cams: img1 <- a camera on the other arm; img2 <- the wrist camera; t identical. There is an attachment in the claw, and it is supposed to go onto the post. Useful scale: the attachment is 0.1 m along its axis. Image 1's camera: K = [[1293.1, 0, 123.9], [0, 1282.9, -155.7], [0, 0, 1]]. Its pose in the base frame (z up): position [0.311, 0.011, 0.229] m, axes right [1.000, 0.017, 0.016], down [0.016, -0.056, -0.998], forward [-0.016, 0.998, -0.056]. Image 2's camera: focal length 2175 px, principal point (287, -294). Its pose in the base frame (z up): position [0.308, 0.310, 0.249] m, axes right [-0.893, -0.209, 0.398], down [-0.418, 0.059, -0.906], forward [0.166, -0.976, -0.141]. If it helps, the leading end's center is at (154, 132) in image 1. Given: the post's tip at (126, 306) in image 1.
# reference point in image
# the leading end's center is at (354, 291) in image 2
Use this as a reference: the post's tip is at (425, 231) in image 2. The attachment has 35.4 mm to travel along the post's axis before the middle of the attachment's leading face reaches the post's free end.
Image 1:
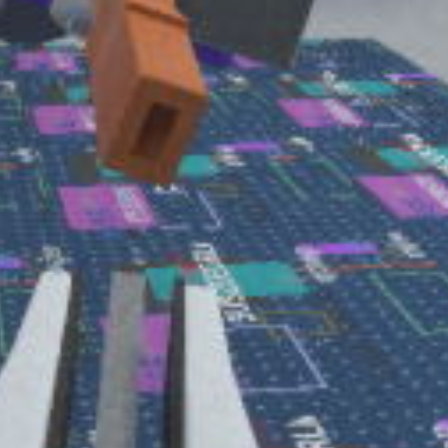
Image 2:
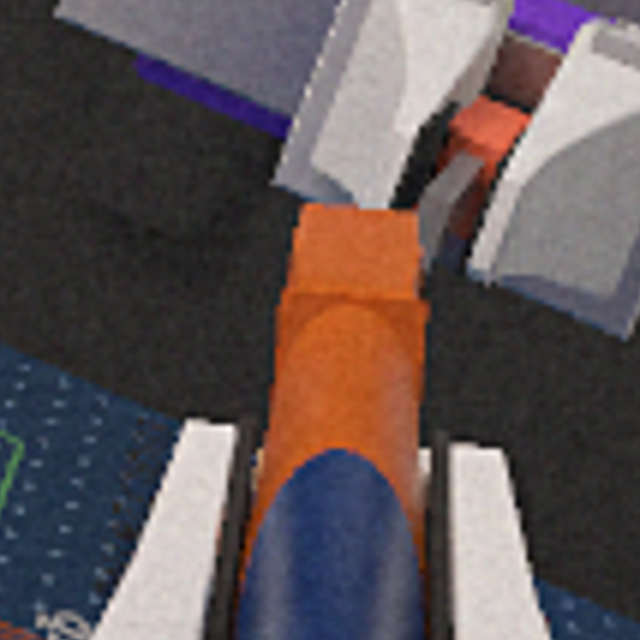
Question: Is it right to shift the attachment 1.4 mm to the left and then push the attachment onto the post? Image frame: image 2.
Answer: Not yet. That move goes the wrong way. Swing the attachment's tail end 7° to the left and 2° toward the top of the picture, pivoting on its leading end. Roll it 17° clockwise, as seen from its tail end. Shift the attachment 1.4 mm to the right. Then push it straight on.
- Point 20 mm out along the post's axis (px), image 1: (135, 195)
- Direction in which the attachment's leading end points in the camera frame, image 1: [0.08, 0.23, -0.97]
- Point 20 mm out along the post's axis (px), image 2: (398, 265)
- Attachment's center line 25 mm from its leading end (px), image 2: (348, 374)
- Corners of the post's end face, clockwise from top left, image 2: (424, 191), (452, 204), (426, 270), (397, 258)
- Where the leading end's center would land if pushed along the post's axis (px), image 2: (409, 225)
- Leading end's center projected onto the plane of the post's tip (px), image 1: (143, 309)
